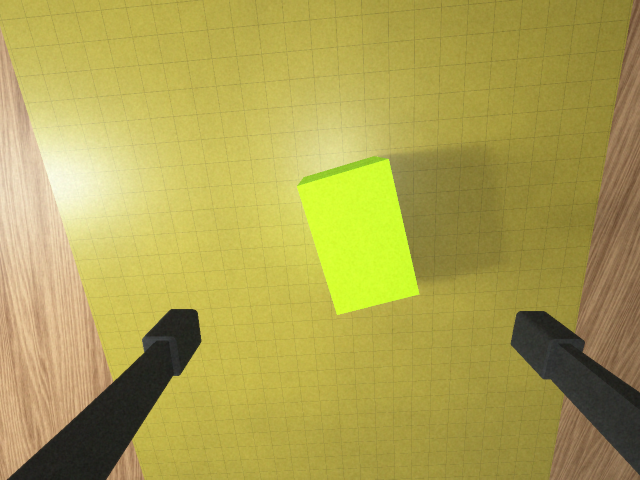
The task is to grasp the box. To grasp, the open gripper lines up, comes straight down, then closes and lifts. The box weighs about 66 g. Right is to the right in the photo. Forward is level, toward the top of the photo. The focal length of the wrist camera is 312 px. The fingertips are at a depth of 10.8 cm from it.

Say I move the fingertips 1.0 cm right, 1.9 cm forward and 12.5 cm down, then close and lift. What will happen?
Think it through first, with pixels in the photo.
Open fingertips: (278, 207) and (430, 207)
Their height above the table: 1.7 cm
Way in: clear.
The fingers overlap it by 4.0 cm from their tips.
Width at the pads: 5.8 cm
Once gripped, the pads press on it about 15° from head-on.
Weight: about 66 g
Center of mass: (356, 230), 1.5 cm horizontally from the middle of where it's gripped
The pads can hold that.
Answer: It's held firmly, and lifts cleanly.

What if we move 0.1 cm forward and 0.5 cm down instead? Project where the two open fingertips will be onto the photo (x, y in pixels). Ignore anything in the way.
(205, 314) and (504, 316)

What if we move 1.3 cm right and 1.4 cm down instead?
(246, 307) and (526, 308)
